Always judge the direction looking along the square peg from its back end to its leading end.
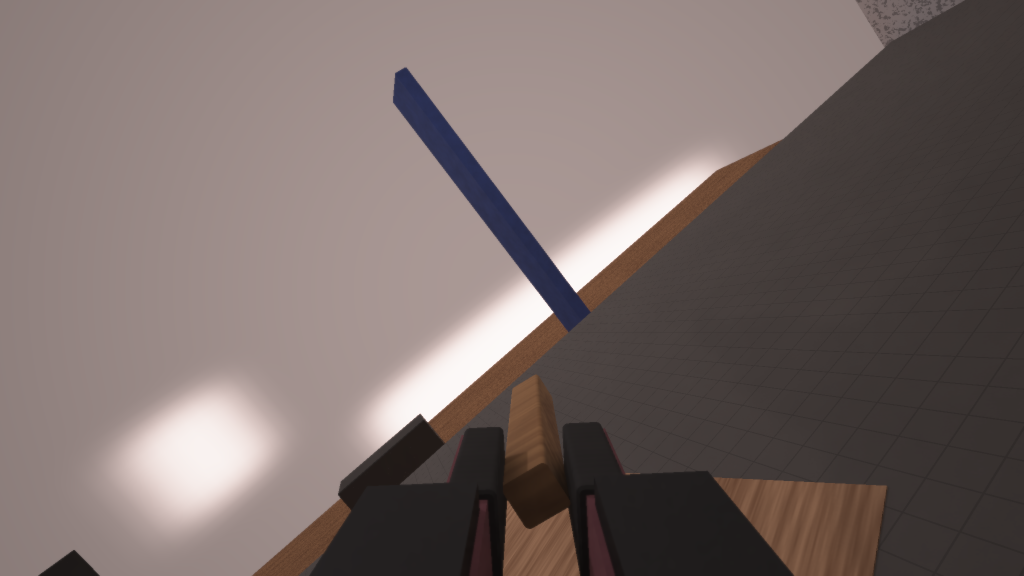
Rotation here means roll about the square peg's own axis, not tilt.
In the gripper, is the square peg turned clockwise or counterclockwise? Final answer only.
Counterclockwise
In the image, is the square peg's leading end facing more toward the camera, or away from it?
Away
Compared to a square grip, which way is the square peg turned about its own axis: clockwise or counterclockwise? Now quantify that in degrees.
29° counterclockwise
